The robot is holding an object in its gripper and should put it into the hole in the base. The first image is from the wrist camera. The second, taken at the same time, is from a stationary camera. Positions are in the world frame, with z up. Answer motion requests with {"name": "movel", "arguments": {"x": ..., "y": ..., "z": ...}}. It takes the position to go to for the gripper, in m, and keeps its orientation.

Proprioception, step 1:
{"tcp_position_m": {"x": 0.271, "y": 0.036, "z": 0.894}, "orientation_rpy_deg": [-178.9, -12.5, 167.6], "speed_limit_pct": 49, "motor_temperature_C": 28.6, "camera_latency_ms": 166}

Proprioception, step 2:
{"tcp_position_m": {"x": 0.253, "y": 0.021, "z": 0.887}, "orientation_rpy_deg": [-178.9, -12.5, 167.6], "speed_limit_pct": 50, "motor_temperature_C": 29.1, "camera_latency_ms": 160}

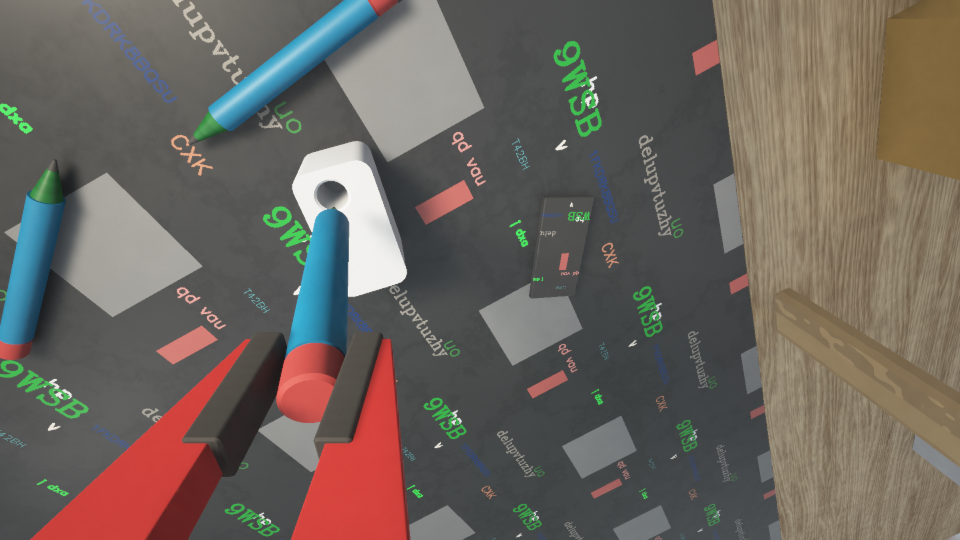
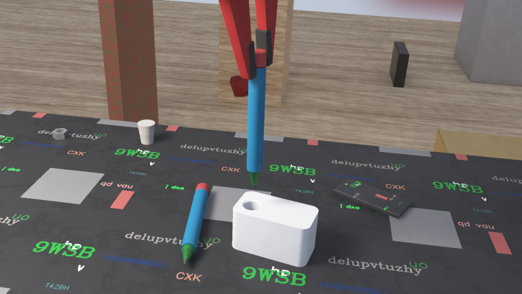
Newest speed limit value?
50%
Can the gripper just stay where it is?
{"name": "movel", "arguments": {"x": 0.253, "y": 0.021, "z": 0.887}}
